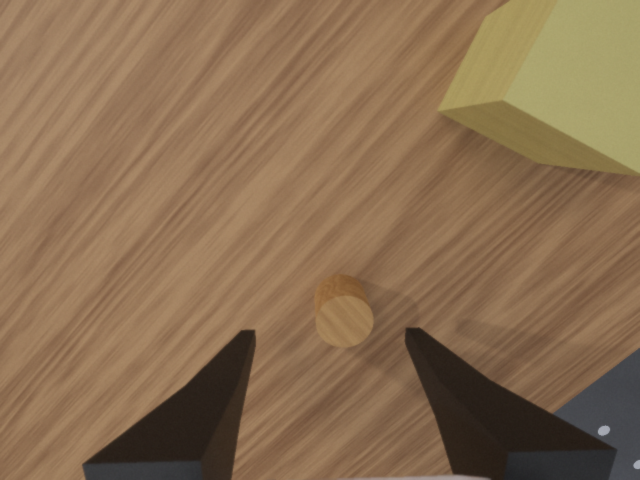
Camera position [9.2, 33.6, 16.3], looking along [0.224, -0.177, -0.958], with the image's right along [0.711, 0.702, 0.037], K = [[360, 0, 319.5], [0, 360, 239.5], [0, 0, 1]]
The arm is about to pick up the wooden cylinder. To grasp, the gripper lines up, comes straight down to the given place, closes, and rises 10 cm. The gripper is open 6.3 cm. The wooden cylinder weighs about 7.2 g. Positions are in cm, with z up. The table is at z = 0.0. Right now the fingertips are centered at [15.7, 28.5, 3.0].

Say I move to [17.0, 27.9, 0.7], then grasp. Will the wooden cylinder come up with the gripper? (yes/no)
no

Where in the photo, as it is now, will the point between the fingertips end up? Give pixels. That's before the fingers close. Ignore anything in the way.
[338, 335]

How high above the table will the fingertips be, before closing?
0.7 cm
